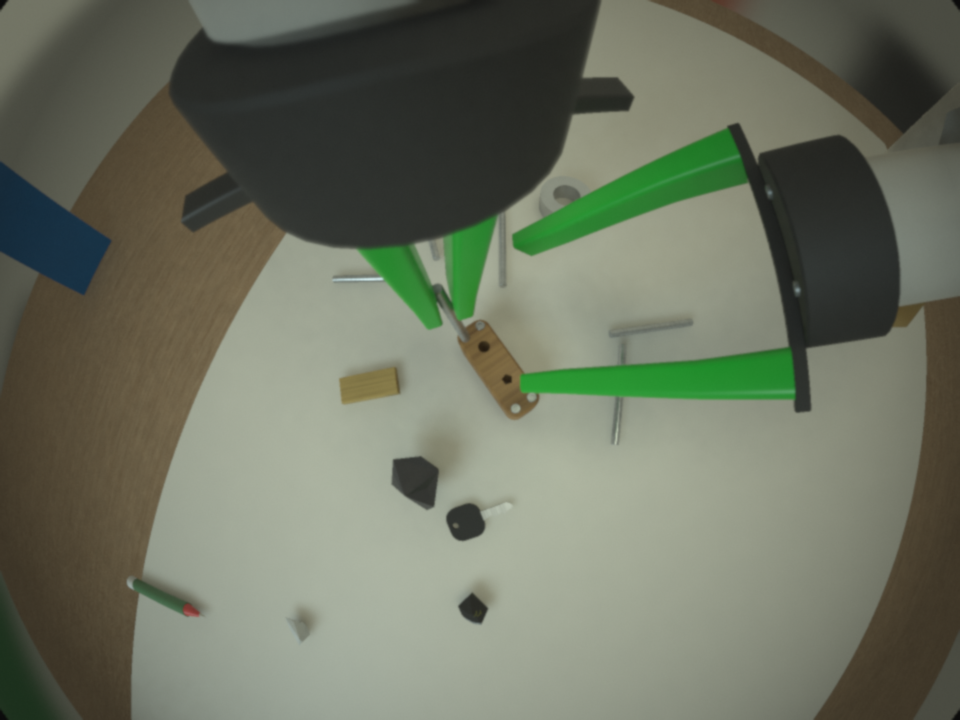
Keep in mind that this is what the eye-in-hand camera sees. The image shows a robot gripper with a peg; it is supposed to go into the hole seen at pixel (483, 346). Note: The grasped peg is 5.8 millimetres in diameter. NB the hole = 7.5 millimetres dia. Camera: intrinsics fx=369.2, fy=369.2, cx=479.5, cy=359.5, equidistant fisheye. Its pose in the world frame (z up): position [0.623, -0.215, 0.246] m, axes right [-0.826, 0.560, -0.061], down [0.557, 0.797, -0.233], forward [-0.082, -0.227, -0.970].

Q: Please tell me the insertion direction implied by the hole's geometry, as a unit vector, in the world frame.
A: [0.00, 0.00, -1.00]

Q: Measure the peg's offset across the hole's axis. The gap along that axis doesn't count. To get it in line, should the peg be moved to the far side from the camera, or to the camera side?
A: To the camera side, 6.8 mm.

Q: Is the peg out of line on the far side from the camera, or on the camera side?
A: On the far side from the camera, 6.8 mm.

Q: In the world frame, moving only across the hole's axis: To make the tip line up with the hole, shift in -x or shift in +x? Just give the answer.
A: -x

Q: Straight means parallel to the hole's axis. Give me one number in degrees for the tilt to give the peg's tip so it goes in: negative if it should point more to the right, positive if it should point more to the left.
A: +4°

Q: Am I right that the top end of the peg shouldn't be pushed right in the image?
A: No

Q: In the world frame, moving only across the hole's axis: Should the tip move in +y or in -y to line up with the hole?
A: +y

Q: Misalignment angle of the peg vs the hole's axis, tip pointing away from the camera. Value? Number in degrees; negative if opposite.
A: -2

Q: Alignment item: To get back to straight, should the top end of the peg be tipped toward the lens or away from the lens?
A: The top end should be tipped 2° toward the lens.

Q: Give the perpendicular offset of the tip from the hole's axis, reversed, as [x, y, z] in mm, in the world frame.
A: [-6.5, 9.5, 0.0]
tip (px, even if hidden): (465, 338)
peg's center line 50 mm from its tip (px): (447, 306)
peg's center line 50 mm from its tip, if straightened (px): (455, 307)
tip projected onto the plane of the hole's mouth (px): (466, 340)
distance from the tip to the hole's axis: 11.5 mm
